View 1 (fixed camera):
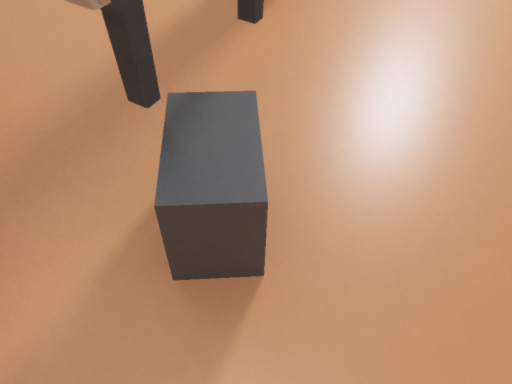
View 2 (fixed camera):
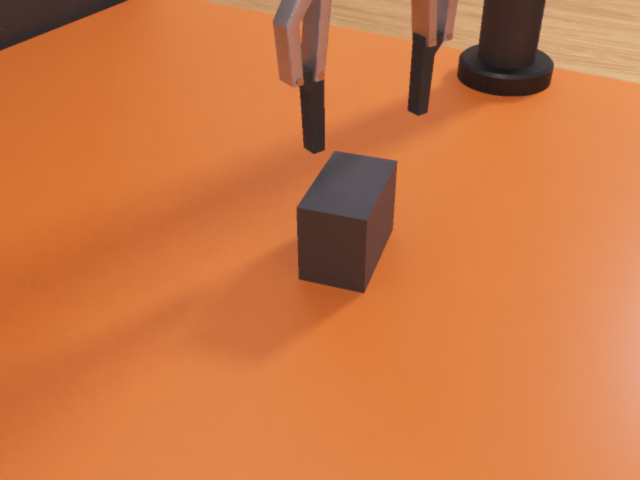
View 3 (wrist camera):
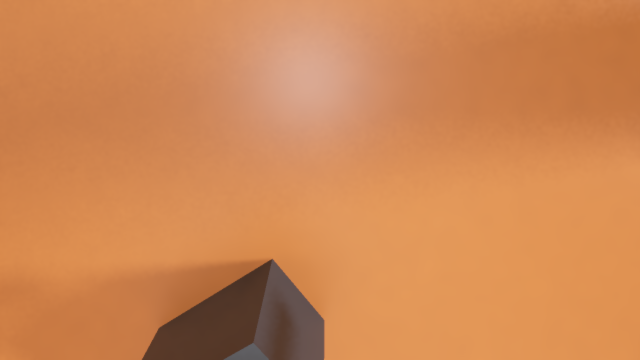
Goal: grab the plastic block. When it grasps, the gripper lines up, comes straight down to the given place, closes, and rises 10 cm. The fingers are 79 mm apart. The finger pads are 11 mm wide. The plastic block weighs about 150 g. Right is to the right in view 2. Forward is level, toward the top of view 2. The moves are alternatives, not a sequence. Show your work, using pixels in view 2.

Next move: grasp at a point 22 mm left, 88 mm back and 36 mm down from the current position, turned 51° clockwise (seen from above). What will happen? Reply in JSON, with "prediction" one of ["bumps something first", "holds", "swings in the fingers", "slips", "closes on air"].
Open fingertips: (274, 243) and (404, 263)
Their height above the table: 27 mm
Way in: clear.
The fingers overlap it by 26 mm from their tips.
Width at the pads: 42 mm
Once gripped, the pads press on it head-on.
Weight: about 150 g
Center of mass: (348, 219), 35 mm horizontally from the middle of where it's gripped
The pads can hold that.
Answer: {"prediction": "holds"}

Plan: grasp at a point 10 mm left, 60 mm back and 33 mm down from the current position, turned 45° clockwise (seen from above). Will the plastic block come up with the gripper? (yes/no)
Open fingertips: (293, 217) and (420, 226)
Their height above the table: 31 mm
Way in: clear.
The fingers overlap it by 23 mm from their tips.
Width at the pads: 43 mm
Once gripped, the pads press on it about 5° from head-on.
Weight: about 150 g
Center of mass: (348, 219), 8 mm horizontally from the middle of where it's gripped
The pads can hold that.
Answer: yes

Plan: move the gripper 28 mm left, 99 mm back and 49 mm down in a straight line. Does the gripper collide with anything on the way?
Path of the gripper's tip: (368, 129) to (328, 282)
Height above the table: 64 mm to 15 mm
After 24 mm, a finger hits the plastic block at (315, 180).
Answer: Yes
